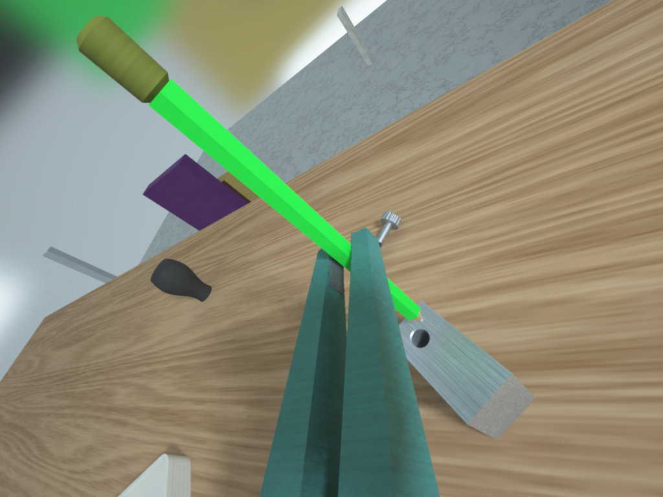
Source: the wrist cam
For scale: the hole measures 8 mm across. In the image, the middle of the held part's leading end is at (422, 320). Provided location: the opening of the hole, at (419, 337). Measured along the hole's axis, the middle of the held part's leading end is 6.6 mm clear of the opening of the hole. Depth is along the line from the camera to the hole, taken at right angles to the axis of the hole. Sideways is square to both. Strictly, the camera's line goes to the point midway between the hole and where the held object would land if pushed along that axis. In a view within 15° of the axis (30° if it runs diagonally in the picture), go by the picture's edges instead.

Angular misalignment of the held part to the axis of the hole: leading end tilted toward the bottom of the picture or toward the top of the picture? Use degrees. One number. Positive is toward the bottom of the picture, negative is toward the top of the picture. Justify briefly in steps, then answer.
Leading end at (422, 320)
50 mm back along its center line: (352, 259)
If it were straight, that would be at (352, 259)
The difference has a component of 0.0 px toward the top of the picture
At about 3.2 px/mm, that's 0.0 / 3.2 = 0.0 mm
Its rear end leans asin(0.0 / 50) = 0° that way
Answer: 0
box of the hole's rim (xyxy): [411, 328, 428, 347]
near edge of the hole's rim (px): (426, 343)
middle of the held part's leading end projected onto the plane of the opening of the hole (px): (428, 326)
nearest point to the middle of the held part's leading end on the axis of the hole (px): (412, 332)
